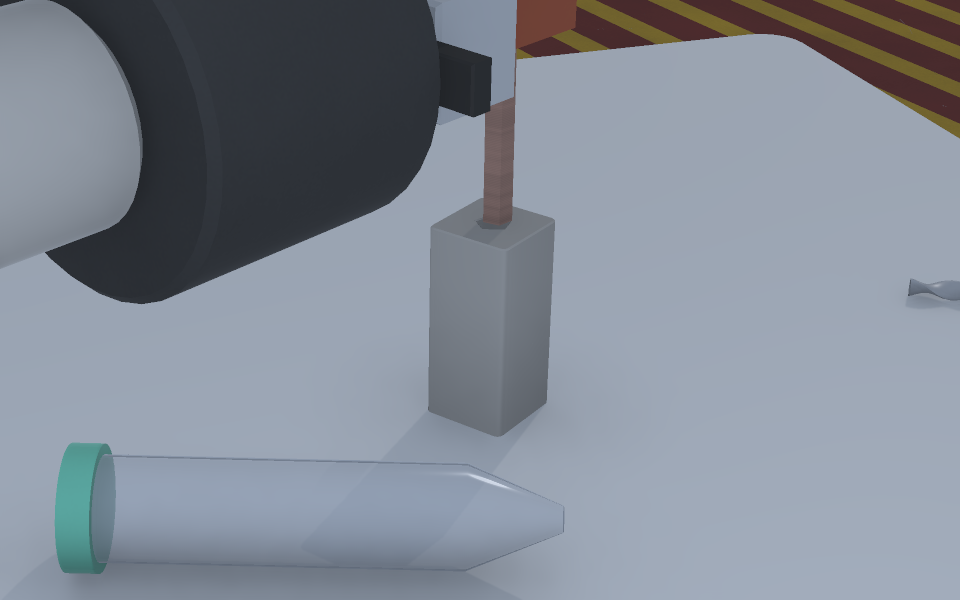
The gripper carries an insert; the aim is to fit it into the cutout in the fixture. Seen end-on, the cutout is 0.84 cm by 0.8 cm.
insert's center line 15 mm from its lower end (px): [498, 162]
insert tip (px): [496, 219]
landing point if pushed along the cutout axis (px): [496, 220]
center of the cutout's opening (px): [493, 222]
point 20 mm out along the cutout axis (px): [495, 146]
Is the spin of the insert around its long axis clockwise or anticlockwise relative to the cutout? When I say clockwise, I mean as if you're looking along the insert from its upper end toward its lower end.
clockwise
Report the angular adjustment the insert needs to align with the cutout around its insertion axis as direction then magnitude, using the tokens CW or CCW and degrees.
CCW 28
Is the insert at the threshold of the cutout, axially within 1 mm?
yes
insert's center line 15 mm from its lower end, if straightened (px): [498, 162]
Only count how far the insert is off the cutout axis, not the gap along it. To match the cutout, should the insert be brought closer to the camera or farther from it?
Closer
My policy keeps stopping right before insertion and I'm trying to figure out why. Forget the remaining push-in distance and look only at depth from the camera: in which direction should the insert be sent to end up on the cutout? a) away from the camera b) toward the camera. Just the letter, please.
b
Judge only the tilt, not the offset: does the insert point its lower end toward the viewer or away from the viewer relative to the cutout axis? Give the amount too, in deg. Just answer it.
1 deg toward
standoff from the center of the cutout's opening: 0.2 mm
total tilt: 1 deg
